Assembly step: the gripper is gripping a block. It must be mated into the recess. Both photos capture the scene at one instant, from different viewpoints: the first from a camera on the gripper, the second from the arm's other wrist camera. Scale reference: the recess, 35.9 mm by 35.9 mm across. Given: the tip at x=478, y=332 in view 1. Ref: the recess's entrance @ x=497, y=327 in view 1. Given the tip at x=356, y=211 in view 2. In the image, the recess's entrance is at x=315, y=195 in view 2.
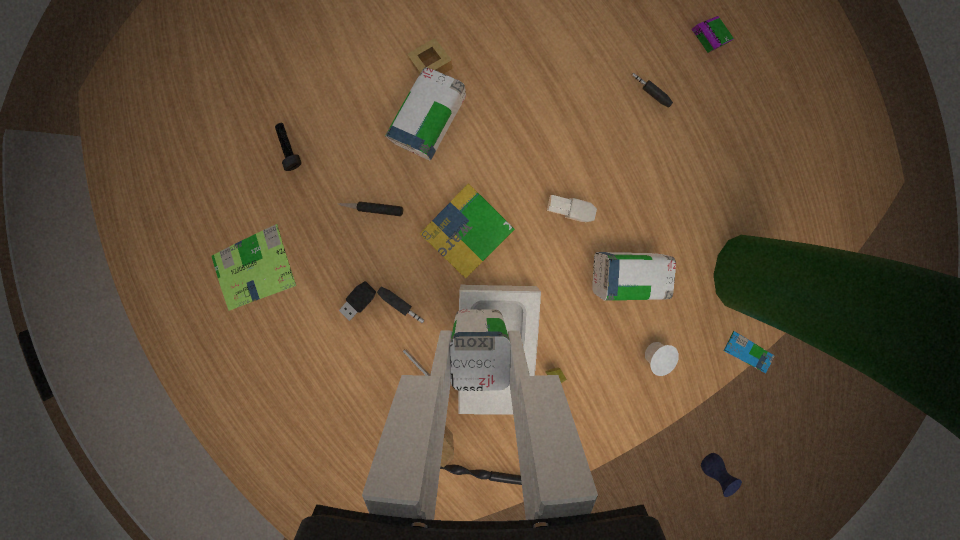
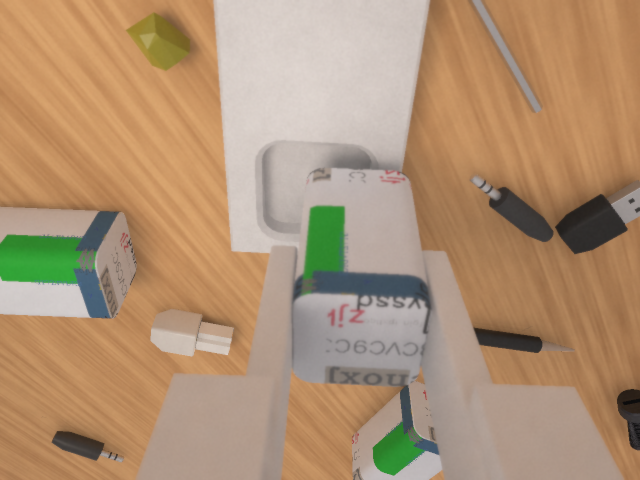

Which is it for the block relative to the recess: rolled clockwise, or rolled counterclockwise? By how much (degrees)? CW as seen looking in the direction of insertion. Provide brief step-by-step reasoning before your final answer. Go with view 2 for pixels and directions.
Across its tip, its midline runs from x=307, y=209 to x=404, y=214
Matched to the recess, that would run from x=307, y=208 to x=404, y=215
So it's rolled about 1° counterclockwise
Final answer: counterclockwise, 1°

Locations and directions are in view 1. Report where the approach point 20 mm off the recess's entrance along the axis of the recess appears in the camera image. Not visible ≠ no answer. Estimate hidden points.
x=499, y=337

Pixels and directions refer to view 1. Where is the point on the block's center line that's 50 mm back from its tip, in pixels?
x=480, y=361

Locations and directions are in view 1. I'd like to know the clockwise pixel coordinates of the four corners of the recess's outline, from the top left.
x=472, y=302, x=524, y=303, x=521, y=351, x=472, y=350

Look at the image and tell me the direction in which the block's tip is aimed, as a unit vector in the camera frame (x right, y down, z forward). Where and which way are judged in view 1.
[-0.02, -0.15, 0.99]

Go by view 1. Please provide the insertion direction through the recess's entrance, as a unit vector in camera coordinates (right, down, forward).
[0.00, -0.15, 0.99]

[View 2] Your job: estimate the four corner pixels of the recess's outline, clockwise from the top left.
x=260, y=144, x=375, y=151, x=363, y=241, x=262, y=235

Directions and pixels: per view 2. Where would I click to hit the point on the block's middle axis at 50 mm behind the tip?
x=358, y=328

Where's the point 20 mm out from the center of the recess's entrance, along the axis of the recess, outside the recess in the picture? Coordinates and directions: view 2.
x=313, y=232

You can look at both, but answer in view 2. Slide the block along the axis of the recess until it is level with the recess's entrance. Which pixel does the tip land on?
x=355, y=197

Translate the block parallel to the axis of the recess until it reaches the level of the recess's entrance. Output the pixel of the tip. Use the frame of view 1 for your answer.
x=478, y=328

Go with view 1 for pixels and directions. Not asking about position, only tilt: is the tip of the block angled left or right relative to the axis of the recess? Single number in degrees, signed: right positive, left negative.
-1
